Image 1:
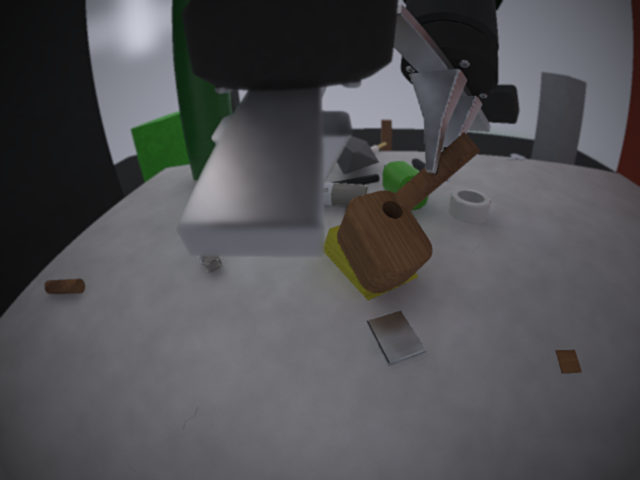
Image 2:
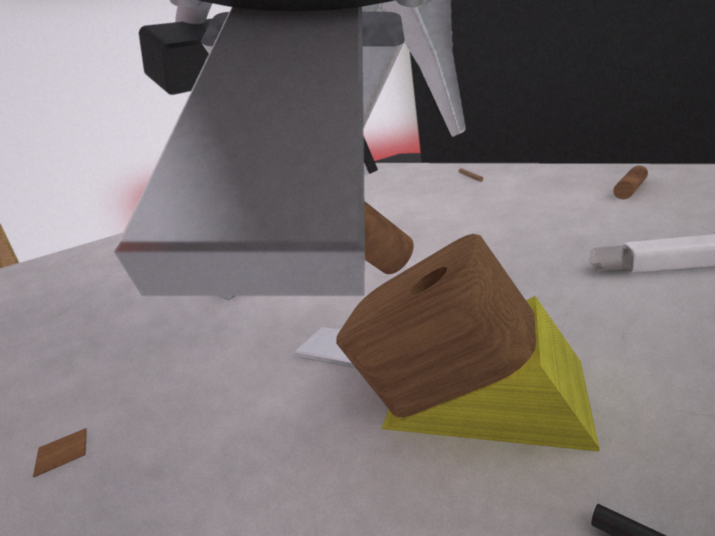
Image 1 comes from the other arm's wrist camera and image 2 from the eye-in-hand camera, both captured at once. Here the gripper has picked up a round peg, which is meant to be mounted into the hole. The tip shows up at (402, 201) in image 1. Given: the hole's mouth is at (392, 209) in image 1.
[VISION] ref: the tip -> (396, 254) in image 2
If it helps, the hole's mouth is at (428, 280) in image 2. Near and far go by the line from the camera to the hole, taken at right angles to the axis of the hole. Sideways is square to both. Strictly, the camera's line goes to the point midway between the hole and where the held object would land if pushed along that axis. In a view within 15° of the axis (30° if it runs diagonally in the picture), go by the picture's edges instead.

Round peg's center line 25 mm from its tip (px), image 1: (436, 172)
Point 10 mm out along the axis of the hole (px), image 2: (407, 253)
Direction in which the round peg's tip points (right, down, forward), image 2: [0.70, 0.46, 0.55]
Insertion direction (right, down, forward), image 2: [0.60, 0.79, 0.15]
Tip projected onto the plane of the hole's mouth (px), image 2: (419, 285)
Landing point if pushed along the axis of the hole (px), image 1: (395, 213)

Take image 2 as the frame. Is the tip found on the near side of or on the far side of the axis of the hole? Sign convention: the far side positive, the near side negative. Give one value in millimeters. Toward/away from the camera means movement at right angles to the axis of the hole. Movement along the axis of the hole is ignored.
1.1

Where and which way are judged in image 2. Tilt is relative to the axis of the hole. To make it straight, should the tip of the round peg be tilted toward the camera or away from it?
The tip should be tilted 27.8° toward the camera.

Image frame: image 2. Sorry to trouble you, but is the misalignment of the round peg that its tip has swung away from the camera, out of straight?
Yes

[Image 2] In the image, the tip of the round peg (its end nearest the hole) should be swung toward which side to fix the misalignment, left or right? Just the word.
left

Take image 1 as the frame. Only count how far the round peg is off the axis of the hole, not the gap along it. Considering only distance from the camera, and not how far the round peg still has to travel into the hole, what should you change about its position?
Move it farther from the camera

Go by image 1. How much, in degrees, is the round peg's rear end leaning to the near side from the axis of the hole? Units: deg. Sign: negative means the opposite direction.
-25.7

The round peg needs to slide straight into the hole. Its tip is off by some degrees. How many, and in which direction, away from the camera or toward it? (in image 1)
25.7 degrees, toward the camera.

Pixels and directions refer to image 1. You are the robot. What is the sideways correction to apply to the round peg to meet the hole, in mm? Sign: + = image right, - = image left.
-2.7 mm

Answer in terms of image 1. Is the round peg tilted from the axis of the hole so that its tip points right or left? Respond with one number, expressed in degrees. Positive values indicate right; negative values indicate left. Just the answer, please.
-17.1

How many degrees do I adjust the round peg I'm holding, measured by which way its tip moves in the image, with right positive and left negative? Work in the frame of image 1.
17.1°
